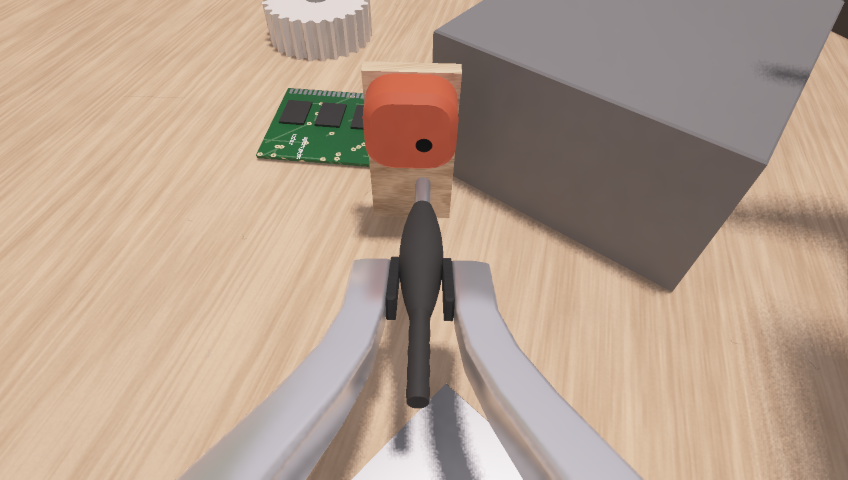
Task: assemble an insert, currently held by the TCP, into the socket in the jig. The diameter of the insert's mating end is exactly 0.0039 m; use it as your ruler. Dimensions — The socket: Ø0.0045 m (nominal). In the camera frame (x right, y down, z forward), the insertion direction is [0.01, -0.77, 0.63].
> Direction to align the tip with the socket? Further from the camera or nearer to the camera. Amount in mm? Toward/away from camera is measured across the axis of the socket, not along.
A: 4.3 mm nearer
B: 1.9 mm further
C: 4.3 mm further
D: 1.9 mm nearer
A
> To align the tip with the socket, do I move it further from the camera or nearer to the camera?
Nearer
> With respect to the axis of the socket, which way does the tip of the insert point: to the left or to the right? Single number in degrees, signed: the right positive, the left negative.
0
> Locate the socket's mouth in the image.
(423,145)
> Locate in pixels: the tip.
(423,182)
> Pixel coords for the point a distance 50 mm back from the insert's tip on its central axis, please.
(418,366)
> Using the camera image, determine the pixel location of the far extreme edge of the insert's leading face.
(422,188)
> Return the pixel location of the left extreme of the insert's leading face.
(415,182)
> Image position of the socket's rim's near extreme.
(424,138)
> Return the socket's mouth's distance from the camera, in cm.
12.8 cm
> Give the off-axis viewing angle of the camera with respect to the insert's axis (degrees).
43°
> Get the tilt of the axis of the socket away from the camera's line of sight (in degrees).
39°
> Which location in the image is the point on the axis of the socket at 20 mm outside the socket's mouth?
(422,200)
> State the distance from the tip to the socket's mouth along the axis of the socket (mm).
9.3 mm
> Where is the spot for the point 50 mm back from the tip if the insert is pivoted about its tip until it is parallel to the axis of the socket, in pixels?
(418,366)
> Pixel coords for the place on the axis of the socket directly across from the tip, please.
(423,170)
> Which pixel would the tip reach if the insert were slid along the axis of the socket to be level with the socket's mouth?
(423,158)
